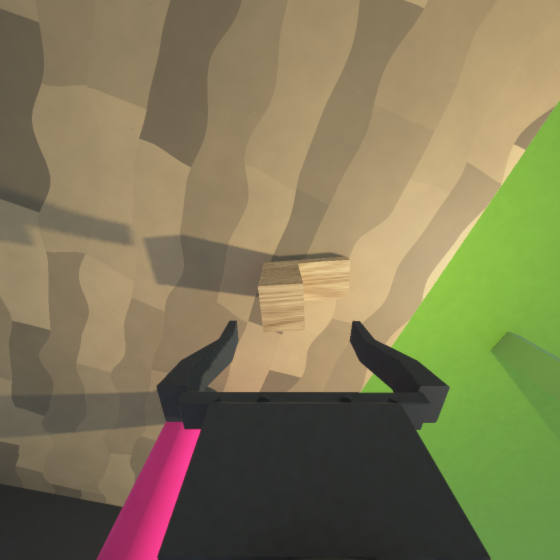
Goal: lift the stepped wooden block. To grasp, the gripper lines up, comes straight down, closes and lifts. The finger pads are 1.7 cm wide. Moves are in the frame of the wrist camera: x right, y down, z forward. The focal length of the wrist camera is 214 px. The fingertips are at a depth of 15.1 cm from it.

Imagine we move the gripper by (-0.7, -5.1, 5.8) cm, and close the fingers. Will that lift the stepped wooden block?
No.

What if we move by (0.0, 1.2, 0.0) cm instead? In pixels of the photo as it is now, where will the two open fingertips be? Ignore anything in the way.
(237, 347) and (350, 347)

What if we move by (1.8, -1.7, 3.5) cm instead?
(266, 301) and (358, 301)
